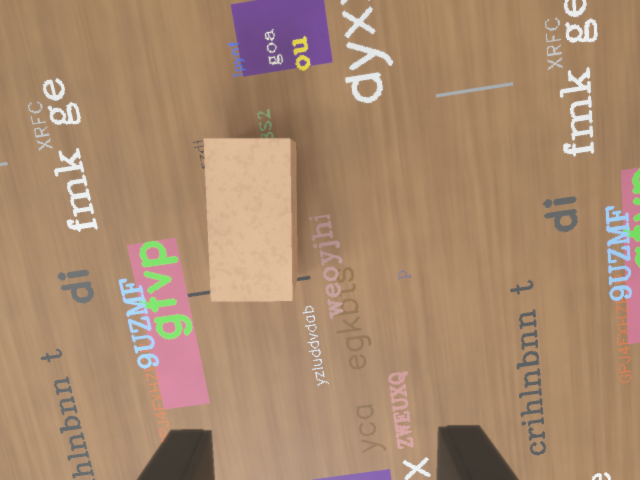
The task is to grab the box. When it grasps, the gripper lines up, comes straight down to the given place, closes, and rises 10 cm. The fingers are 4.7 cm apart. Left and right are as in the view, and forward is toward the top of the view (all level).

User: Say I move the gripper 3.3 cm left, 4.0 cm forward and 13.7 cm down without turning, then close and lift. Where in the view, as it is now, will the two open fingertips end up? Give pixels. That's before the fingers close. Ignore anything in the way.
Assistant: (208, 211) and (304, 209)

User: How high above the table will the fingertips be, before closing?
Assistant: 2.1 cm

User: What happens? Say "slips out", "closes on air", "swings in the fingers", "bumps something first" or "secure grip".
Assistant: secure grip
